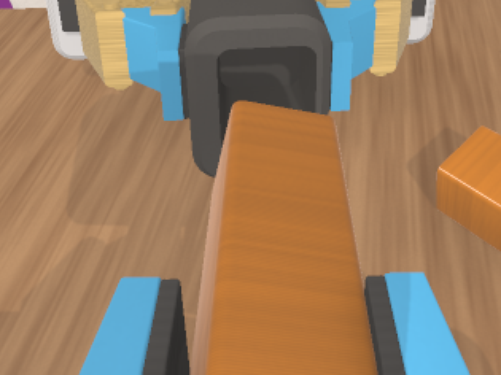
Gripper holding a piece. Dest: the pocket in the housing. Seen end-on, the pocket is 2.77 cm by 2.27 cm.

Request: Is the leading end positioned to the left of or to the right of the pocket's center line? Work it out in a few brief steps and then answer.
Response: Leading end at (271, 159), pocket at (267, 100)
Gap along the axis ≈ 23.7 mm
Pushed straight in, it lands at (263, 93)
Its miss has a component of 3.4 px left
Scale that way ≈ 4.31 px/mm
Offset = 3.4 / 4.31 = 0.8 mm
So: left
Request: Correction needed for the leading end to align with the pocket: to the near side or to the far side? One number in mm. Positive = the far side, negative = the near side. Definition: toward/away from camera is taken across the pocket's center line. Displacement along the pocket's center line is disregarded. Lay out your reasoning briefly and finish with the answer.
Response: Leading end at (271, 159), pocket at (267, 100)
Gap along the axis ≈ 23.7 mm
Pushed straight in, it lands at (263, 93)
Its miss has a component of 7.1 px to the near side
Scale that way ≈ 3.68 px/mm
Offset = 7.1 / 3.68 = 1.9 mm
So: +1.9
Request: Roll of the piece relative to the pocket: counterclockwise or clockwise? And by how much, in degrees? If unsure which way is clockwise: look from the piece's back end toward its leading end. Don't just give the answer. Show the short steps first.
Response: Across its leading end, its midline runs from (221, 150) to (321, 167)
Matched to the pocket, that would run from (220, 159) to (322, 158)
So it's rolled about 13° clockwise
So: clockwise, 13°
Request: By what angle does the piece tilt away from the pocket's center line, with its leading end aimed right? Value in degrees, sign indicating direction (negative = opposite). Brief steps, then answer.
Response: Leading end at (271, 159)
30 mm back along its center line: (273, 298)
If it were straight, that would be at (289, 291)
The difference has a component of 17.0 px left
At about 6.91 px/mm, that's 17.0 / 6.91 = 2.5 mm
Its back end leans asin(2.5 / 30) = 5° that way, so its leading end points right
So: +5
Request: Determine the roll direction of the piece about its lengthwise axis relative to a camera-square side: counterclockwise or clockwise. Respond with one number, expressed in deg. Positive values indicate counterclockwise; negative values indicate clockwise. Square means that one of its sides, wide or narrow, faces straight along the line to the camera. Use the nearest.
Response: -13
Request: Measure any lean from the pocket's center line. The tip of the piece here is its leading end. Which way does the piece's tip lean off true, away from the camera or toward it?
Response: Toward
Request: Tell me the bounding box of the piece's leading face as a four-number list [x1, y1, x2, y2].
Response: [210, 97, 337, 213]
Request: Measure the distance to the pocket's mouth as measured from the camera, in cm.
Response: 13.4 cm
